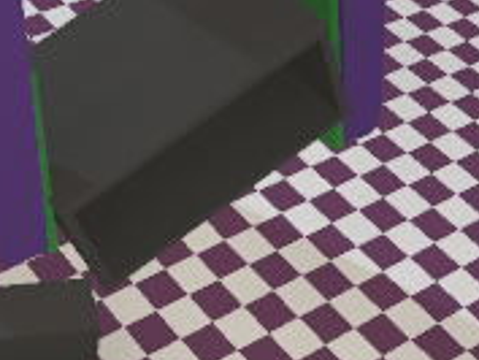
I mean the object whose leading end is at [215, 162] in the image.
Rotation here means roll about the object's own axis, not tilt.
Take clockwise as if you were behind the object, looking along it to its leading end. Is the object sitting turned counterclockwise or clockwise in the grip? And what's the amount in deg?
Clockwise, 25 degrees

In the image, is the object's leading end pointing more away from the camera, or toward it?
Toward

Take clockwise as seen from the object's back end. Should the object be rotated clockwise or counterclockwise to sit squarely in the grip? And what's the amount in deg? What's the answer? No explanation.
Counterclockwise, 25 degrees

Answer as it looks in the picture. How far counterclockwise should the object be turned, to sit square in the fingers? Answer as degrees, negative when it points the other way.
-25
